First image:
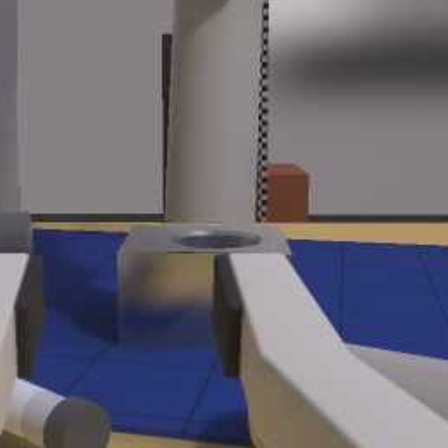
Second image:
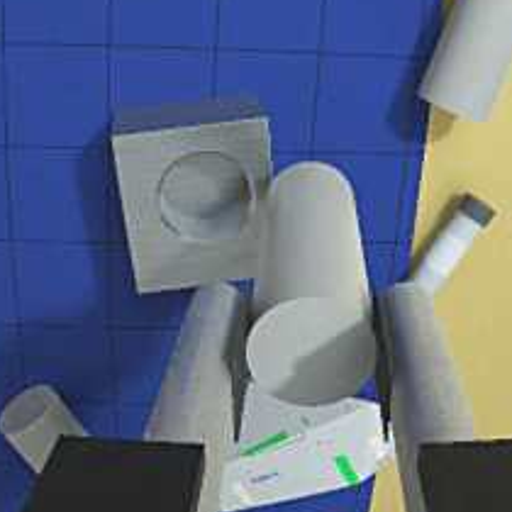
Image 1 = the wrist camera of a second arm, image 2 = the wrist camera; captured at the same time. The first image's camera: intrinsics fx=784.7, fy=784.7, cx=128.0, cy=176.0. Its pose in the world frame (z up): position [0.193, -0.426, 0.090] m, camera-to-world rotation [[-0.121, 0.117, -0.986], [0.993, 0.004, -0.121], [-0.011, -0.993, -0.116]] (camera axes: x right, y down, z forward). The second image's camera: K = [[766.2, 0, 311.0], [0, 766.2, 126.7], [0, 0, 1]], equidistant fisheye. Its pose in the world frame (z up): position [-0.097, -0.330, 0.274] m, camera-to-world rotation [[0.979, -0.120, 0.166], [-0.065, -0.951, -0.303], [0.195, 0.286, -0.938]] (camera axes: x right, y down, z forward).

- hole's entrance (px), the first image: (215, 238)
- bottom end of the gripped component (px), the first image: (209, 223)
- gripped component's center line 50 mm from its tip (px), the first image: (215, 70)
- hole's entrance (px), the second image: (205, 198)
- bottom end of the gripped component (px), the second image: (310, 203)
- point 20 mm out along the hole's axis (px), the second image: (210, 222)
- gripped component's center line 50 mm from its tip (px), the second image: (310, 271)
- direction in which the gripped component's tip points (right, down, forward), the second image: [-0.01, -0.27, 0.96]
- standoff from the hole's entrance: 12 mm
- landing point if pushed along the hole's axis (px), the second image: (303, 190)
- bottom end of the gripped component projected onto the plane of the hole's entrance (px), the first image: (209, 259)
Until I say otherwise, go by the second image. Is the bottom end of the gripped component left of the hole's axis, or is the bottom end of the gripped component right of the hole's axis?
right
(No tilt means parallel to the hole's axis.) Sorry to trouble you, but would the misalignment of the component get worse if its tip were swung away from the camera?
Yes
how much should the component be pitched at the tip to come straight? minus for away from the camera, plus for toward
+4°
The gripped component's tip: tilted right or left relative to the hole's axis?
right
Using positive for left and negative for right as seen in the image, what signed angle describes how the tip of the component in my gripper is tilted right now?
-10°
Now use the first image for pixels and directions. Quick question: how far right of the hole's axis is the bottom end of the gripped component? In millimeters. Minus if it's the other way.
-2
